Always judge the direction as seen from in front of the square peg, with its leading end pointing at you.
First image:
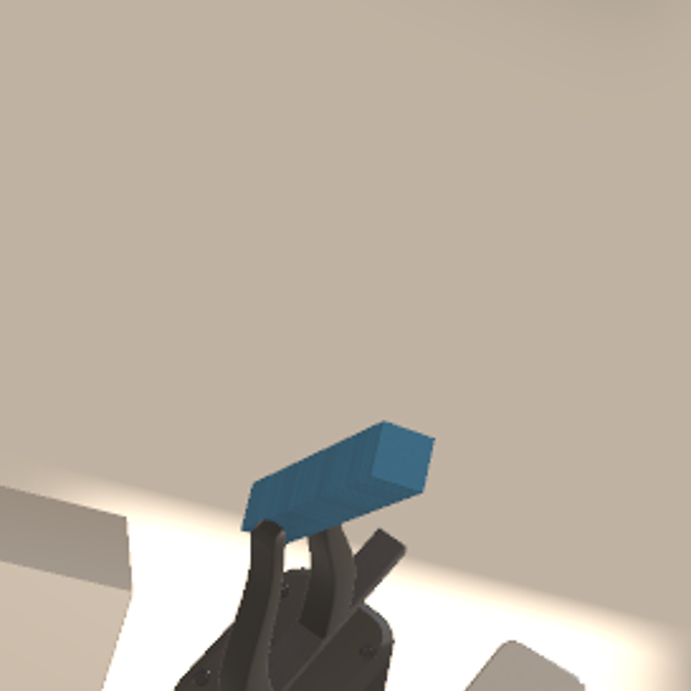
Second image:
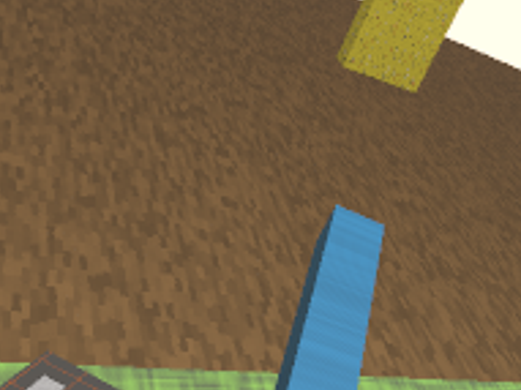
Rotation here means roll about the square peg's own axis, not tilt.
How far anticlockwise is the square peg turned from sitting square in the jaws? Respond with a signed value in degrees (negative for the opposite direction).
29.3
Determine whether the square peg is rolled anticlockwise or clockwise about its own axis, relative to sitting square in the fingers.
Anticlockwise
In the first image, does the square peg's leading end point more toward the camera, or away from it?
Toward
